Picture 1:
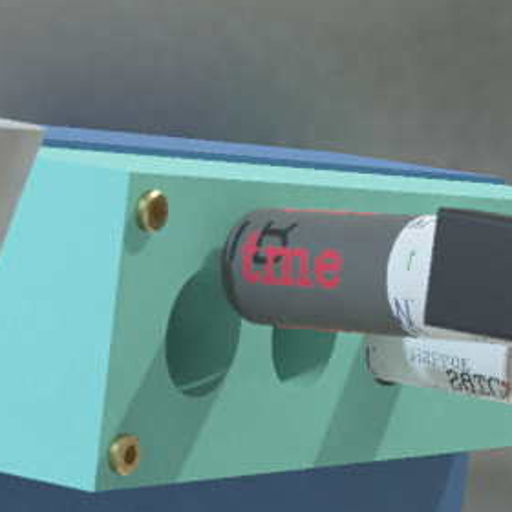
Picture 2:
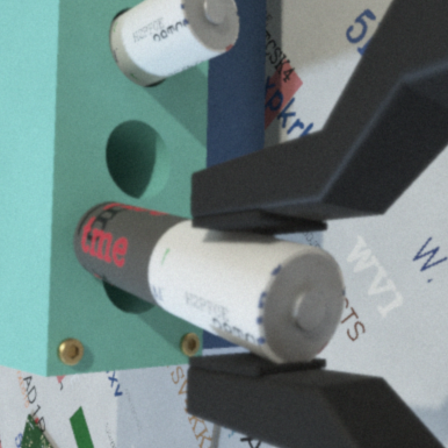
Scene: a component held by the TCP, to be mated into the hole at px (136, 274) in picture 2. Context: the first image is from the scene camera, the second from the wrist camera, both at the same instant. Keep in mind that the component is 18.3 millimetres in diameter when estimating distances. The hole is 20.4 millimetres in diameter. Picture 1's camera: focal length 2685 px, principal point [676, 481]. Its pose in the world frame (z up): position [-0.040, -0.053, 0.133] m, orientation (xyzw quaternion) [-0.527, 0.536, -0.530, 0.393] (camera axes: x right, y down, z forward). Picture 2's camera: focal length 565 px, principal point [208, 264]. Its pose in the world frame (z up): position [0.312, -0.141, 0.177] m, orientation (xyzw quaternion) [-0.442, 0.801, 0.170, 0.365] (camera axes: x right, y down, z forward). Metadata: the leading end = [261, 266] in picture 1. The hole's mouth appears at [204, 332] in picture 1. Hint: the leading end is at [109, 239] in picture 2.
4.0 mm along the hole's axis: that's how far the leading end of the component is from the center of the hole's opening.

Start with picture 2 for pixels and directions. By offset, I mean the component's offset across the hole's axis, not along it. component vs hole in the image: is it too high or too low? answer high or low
high
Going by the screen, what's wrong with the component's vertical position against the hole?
It's high
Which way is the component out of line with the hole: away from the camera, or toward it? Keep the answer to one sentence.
It is out of line toward the camera.
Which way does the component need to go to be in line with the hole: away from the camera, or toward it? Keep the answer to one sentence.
It needs to go away from the camera.
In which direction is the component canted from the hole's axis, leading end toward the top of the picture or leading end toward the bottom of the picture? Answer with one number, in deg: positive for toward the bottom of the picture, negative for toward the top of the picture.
-12
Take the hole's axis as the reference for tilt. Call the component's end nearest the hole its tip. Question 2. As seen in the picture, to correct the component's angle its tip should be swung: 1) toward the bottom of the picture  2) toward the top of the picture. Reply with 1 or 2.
1
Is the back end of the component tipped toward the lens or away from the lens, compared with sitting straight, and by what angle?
Toward the lens, 7°
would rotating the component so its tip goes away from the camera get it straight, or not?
no
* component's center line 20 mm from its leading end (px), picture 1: [355, 272]
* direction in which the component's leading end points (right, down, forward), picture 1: [-0.80, -0.09, 0.59]
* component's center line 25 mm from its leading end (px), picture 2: [163, 258]
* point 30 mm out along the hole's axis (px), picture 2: [216, 272]
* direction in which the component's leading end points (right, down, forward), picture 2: [-0.58, -0.19, 0.79]
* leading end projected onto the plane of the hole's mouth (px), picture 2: [99, 240]
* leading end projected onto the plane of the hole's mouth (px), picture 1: [240, 262]
